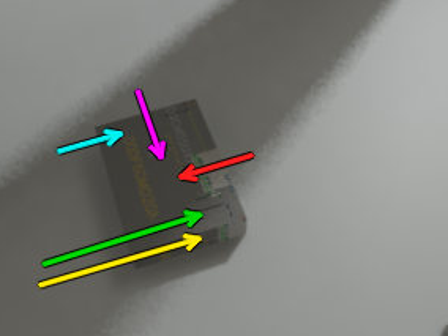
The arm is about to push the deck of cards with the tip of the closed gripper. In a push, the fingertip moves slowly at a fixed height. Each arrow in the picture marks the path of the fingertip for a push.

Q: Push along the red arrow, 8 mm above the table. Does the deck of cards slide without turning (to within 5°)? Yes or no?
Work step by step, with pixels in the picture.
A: The push goes from [251, 155] to [181, 176].
In the picture, it goes mostly left.
The center of mass is at [167, 178].
The push's line passes through the center of mass.
Pushing left, through the center of mass, slides it with almost no turn.
Answer: Yes
